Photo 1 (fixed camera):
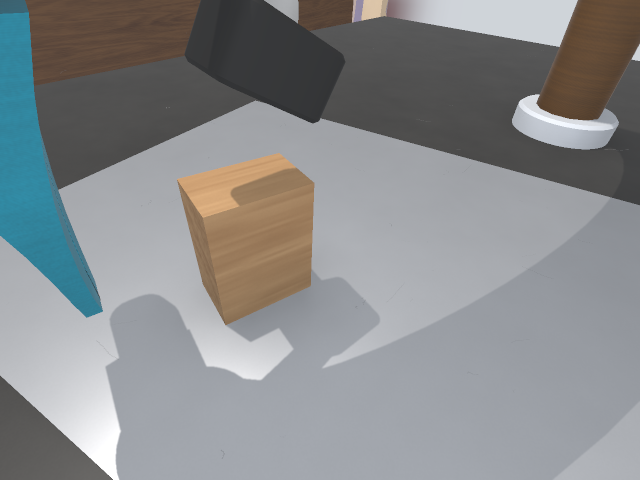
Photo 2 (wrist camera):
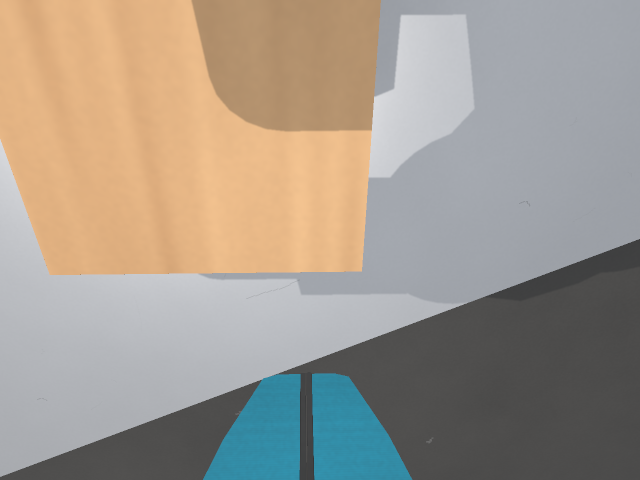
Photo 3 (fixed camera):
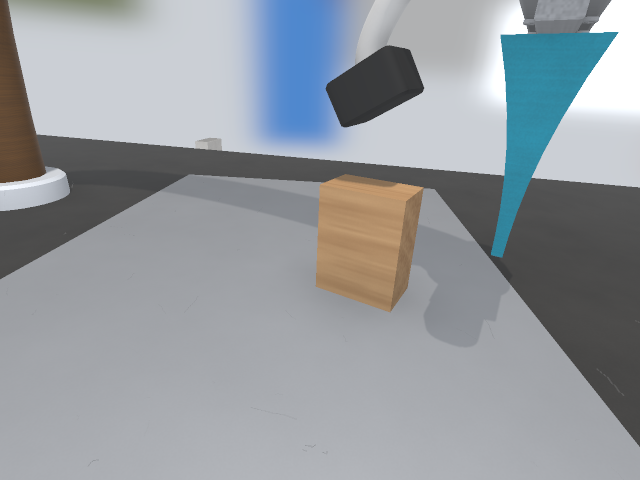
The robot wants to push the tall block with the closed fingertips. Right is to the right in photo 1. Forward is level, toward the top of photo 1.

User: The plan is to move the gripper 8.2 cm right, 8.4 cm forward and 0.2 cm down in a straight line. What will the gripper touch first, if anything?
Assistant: The tall block
